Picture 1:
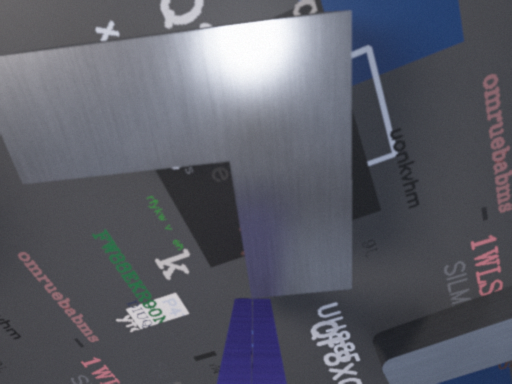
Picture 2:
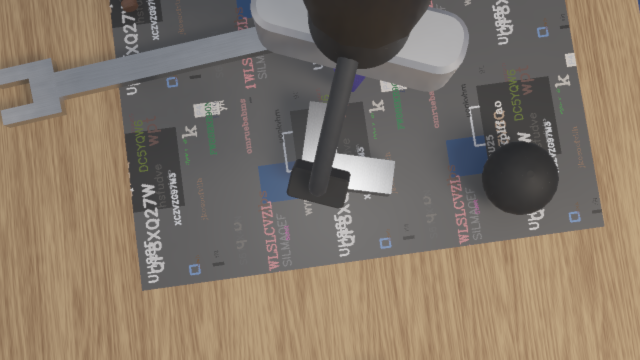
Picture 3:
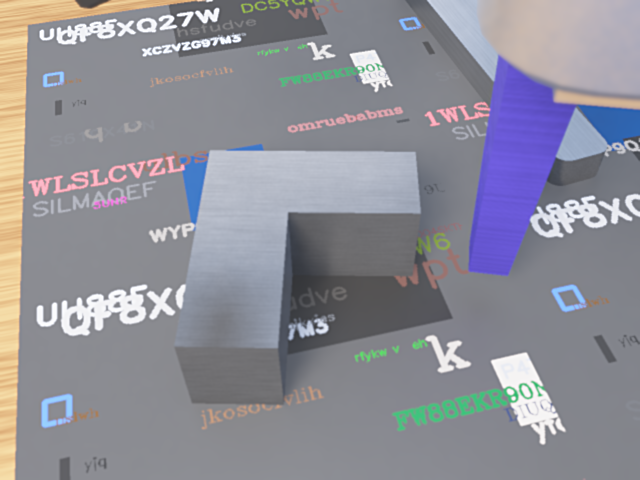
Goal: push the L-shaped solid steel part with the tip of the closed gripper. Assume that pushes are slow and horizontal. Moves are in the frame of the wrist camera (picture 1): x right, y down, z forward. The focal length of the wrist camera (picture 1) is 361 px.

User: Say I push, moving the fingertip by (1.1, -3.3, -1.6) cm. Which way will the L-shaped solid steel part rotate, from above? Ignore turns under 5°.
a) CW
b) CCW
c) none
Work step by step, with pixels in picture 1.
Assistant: The push goes from (252, 308) to (284, 226).
In picture 1, it goes mostly up.
The center of mass is at (224, 133). Projected to the push's height, it's at (225, 129).
The push's line passes right of the center of mass.
Pushing up, right of the center of mass, turns it counterclockwise.
Answer: b

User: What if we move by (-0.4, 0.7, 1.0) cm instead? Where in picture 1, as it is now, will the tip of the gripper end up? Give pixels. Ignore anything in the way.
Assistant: (243, 317)

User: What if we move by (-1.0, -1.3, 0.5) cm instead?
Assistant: (226, 271)

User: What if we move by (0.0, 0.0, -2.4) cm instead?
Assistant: (251, 333)
